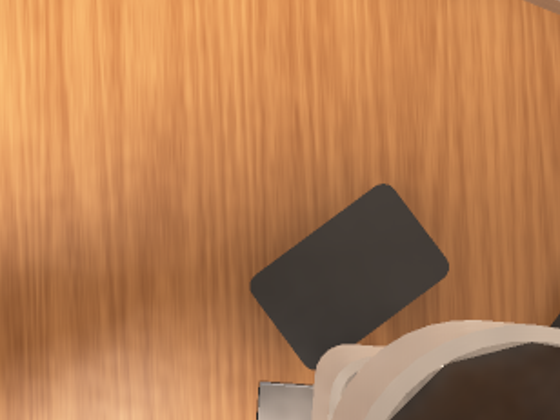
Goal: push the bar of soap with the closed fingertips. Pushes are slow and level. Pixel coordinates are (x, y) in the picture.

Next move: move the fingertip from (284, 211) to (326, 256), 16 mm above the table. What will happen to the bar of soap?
It slides along with almost no turn.
